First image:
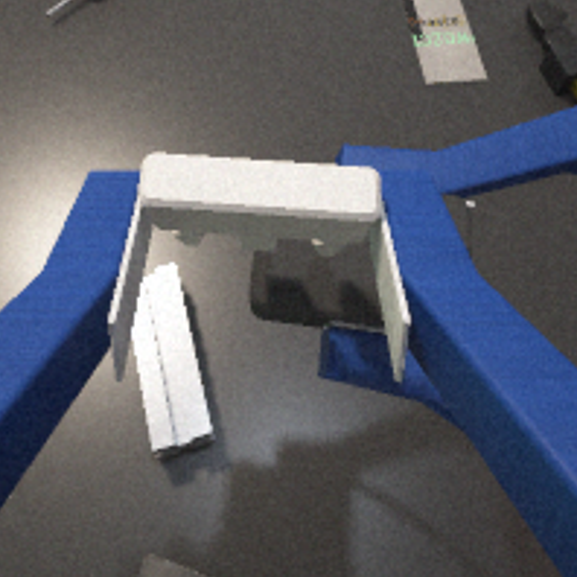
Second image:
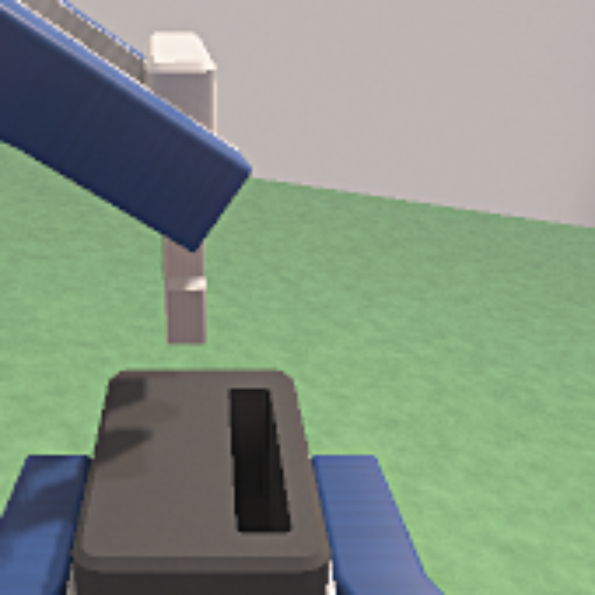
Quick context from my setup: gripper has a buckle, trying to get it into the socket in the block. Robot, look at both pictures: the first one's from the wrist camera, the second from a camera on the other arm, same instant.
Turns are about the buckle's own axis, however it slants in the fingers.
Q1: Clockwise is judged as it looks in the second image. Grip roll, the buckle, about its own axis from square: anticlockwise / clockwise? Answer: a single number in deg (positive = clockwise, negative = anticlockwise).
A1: +3.9
